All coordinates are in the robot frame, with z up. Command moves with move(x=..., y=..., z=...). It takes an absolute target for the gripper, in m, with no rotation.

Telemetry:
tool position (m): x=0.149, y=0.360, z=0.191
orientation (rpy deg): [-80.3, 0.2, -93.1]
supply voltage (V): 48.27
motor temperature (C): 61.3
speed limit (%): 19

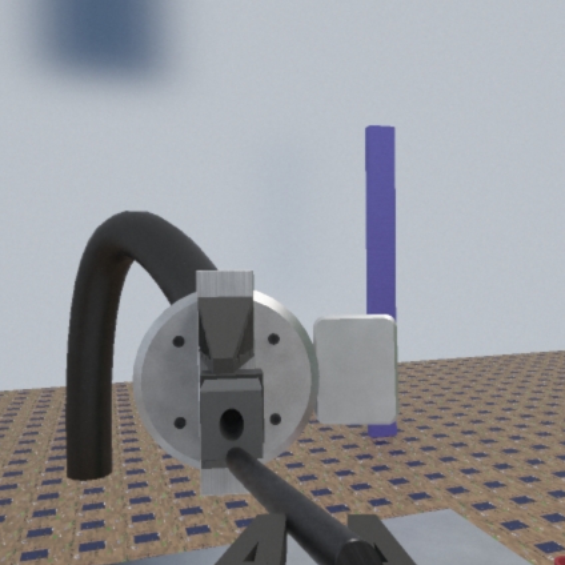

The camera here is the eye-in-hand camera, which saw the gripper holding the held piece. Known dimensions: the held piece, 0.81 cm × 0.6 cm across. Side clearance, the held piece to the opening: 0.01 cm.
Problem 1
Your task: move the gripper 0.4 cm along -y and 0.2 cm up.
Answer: move(x=0.149, y=0.356, z=0.193)

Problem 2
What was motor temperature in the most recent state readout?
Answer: 61.3 C
